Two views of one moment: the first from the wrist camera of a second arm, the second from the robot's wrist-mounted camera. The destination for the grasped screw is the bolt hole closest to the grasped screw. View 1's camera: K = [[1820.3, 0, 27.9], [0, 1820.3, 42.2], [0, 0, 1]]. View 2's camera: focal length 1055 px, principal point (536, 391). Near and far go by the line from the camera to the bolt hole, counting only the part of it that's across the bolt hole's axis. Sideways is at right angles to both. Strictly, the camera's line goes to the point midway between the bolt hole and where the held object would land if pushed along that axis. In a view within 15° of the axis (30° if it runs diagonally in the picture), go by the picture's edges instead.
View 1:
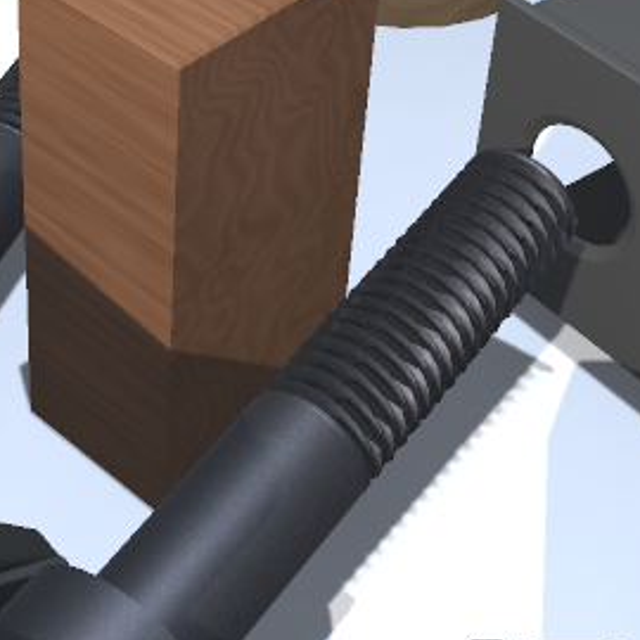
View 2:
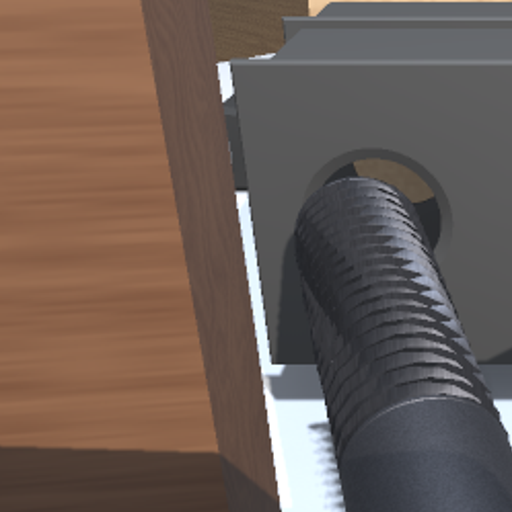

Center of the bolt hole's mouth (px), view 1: (573, 188)
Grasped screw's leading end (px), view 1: (522, 196)
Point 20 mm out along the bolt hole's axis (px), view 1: (482, 237)
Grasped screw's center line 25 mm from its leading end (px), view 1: (437, 295)
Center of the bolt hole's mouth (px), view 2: (377, 222)
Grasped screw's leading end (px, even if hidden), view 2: (356, 232)
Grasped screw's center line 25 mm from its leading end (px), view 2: (380, 313)
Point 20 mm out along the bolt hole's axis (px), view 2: (359, 268)
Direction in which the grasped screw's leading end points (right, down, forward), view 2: [-0.27, -0.57, 0.78]
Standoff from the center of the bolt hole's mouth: 10 mm
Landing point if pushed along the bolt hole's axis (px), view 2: (365, 211)
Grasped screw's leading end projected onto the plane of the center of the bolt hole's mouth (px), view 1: (566, 173)
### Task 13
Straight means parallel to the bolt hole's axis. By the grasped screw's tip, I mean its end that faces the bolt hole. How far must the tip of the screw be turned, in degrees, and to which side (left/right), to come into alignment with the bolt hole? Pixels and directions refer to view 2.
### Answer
17 degrees, right
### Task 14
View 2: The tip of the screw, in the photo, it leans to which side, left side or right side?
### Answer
left
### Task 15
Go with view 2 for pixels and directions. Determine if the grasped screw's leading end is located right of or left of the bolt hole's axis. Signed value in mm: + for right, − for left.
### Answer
-2
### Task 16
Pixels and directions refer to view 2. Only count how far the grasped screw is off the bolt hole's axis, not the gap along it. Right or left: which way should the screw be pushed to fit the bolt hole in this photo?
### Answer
It should be pushed to the right.
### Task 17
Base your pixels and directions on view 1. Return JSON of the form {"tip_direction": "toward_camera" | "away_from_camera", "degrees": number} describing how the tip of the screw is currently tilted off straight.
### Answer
{"tip_direction": "away_from_camera", "degrees": 4}
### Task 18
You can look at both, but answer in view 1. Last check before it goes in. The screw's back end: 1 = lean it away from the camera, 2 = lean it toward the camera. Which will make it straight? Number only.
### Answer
1
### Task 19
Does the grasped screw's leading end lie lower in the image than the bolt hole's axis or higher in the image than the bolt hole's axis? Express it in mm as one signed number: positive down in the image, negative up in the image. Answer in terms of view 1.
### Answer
-3
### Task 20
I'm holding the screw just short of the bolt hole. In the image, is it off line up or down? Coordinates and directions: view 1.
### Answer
up
